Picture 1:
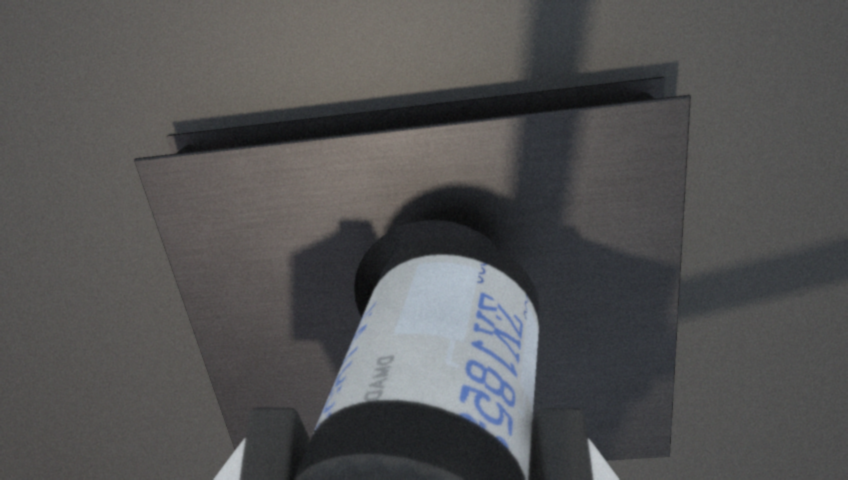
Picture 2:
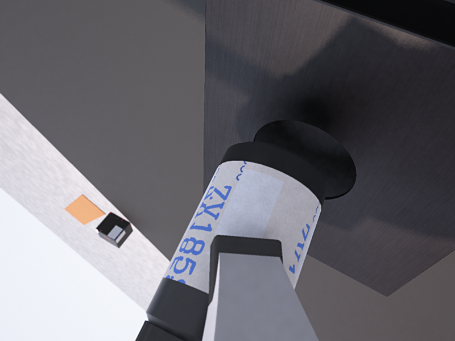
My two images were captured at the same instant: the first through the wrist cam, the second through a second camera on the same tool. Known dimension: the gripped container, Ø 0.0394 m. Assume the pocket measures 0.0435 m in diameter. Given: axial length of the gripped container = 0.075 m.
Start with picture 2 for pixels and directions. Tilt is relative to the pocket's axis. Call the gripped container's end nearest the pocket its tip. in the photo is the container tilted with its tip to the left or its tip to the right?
left
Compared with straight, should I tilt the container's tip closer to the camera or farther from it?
Farther from the camera.
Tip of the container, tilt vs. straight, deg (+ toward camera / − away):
9°
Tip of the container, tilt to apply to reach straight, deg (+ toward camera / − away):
-9°
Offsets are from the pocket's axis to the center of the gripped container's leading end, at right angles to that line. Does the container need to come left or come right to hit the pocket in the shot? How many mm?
Right, 6.9 mm
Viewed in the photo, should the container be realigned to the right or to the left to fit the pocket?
Right
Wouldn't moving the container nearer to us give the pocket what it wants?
No
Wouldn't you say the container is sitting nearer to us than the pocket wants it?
Yes
